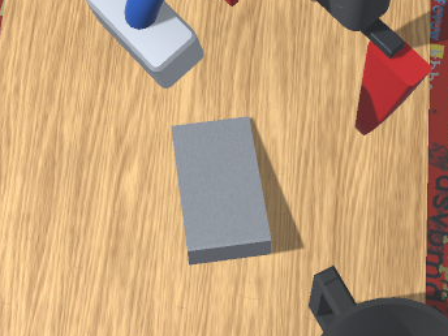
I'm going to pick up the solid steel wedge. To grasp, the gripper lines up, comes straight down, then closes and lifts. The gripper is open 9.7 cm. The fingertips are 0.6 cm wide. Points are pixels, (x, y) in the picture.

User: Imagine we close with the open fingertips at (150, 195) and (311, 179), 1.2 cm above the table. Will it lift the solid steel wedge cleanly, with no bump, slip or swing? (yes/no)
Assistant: yes
